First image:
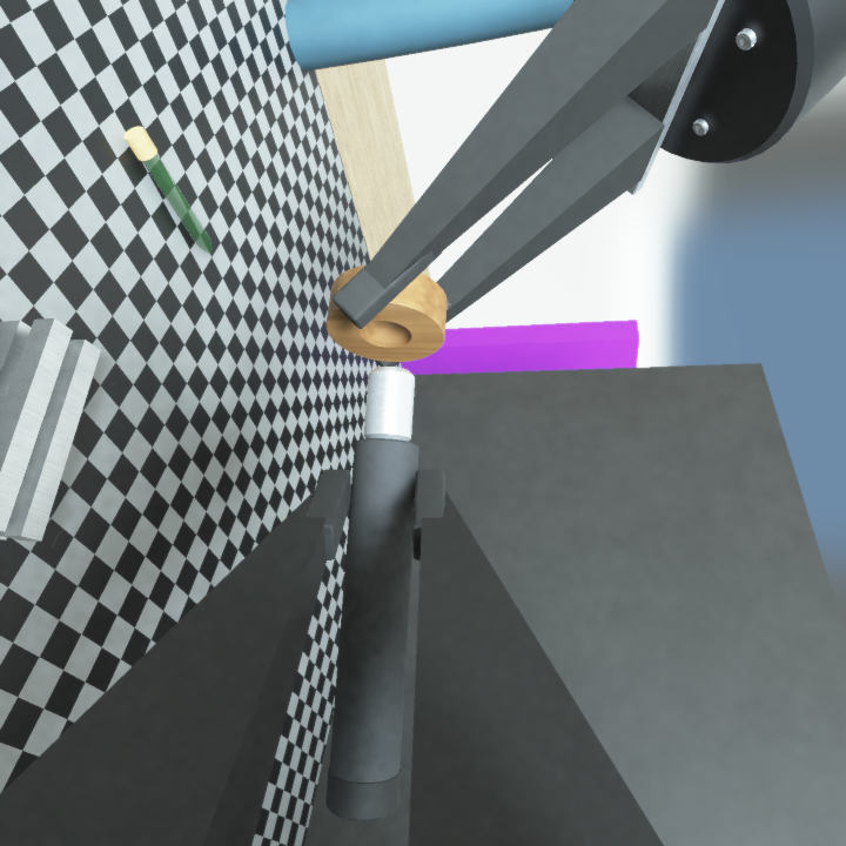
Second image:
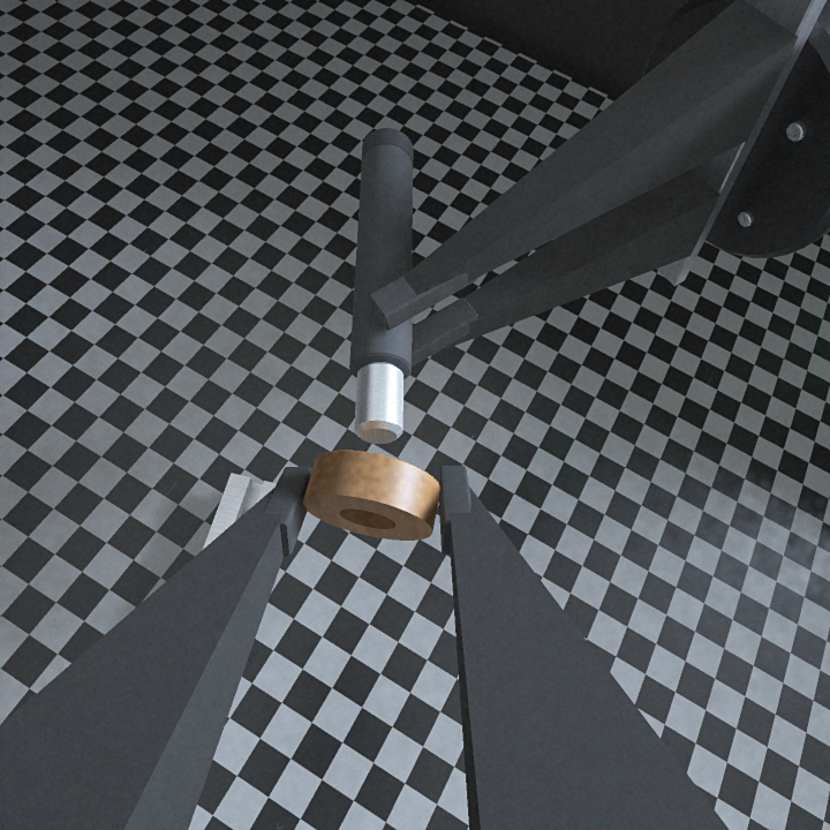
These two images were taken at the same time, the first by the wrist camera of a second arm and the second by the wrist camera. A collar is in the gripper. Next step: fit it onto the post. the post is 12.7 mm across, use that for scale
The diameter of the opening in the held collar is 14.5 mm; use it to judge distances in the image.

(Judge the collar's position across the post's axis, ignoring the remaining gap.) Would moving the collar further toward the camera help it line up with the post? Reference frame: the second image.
Yes

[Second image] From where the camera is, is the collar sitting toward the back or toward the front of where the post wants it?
back

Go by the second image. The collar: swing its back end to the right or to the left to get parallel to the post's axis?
right

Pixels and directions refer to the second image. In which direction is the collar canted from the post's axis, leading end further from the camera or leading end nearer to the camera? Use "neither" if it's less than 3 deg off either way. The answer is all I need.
neither

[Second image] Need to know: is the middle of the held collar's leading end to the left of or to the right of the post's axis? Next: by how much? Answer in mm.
right, 0.2 mm
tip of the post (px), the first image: [392, 371]
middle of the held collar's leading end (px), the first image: [385, 334]
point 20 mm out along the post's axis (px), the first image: [396, 301]
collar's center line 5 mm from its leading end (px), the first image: [387, 319]
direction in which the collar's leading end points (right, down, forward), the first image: [-0.07, 0.93, -0.37]
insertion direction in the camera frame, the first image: [-0.05, 0.98, -0.17]
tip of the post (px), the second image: [378, 436]
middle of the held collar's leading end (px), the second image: [378, 477]
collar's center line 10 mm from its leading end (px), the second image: [368, 514]
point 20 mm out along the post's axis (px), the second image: [376, 510]
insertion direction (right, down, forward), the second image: [-0.01, -0.89, 0.45]
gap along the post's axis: 10.4 mm
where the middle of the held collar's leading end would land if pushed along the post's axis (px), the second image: [379, 440]
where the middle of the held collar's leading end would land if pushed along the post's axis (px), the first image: [382, 371]

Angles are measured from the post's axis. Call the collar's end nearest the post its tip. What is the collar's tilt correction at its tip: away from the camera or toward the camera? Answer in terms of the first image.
The tip needs 11.4° away from the camera.

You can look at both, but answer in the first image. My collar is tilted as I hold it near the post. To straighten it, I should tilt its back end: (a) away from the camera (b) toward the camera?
b
